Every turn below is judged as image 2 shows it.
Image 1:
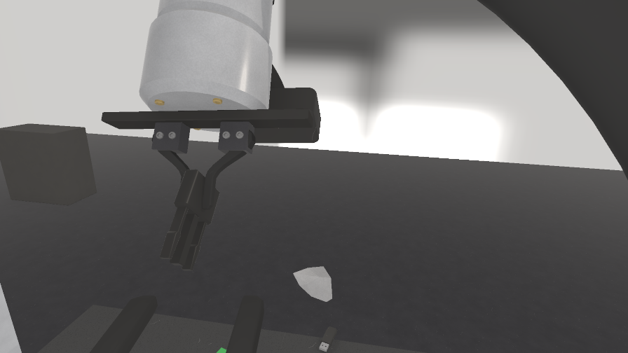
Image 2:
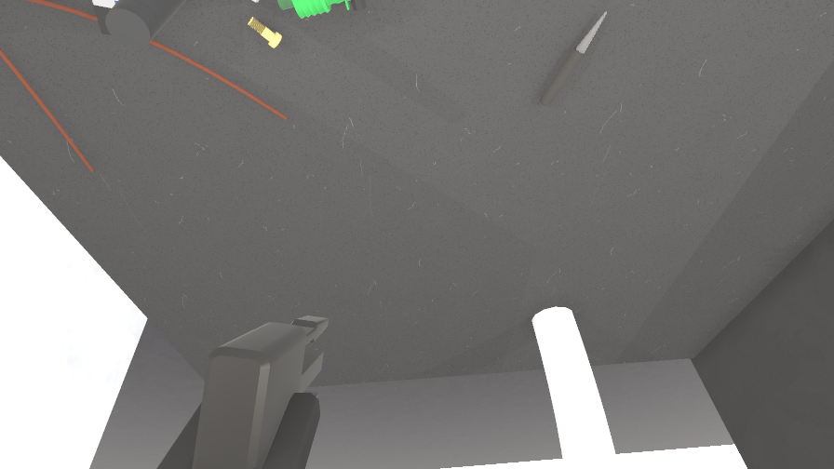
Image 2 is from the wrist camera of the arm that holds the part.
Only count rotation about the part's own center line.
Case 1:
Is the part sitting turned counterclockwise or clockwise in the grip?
clockwise
